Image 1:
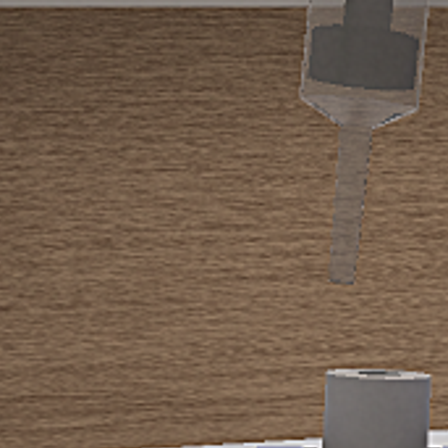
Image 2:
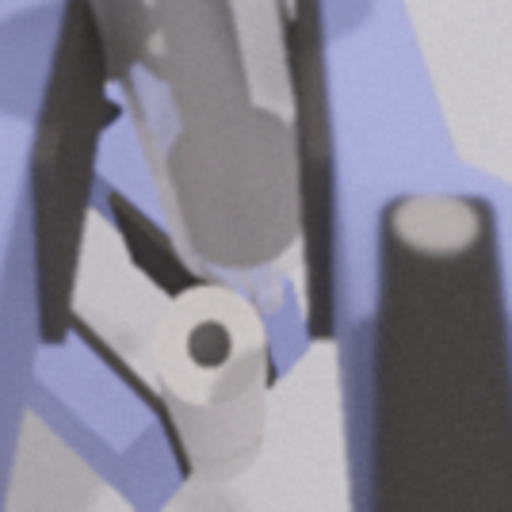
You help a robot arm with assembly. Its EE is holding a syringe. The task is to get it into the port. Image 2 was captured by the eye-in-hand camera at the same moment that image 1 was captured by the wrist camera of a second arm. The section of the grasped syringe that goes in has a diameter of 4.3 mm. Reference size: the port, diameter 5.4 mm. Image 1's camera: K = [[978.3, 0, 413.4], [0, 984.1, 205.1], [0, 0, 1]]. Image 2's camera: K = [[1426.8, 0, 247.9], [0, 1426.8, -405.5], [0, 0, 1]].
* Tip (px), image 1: (341, 282)
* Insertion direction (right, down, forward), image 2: [0.01, 0.72, 0.69]
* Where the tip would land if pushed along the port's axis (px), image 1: (336, 369)
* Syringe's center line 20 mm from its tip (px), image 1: (356, 128)
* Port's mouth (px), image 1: (378, 373)
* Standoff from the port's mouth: 0.0111 m
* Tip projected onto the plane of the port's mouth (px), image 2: (266, 334)
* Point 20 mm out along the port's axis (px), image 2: (203, 278)
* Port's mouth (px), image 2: (209, 344)
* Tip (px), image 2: (266, 298)
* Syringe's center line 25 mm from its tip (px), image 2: (242, 202)
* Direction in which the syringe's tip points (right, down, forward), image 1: [-0.10, 0.99, -0.01]

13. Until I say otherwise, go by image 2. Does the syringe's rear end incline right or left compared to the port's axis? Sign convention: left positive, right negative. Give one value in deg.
5

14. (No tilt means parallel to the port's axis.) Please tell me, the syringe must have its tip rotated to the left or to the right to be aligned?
To the left.
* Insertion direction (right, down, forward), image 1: [-0.04, 1.00, -0.08]

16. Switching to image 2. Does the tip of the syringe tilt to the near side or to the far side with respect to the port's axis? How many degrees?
Near side, 1 degree
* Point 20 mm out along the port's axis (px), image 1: (386, 213)

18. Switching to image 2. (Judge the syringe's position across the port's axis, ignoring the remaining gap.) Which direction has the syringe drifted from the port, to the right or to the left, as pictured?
It has drifted to the right.

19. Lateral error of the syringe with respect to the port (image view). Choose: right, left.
Right

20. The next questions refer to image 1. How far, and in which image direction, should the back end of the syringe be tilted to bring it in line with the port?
3° to the left
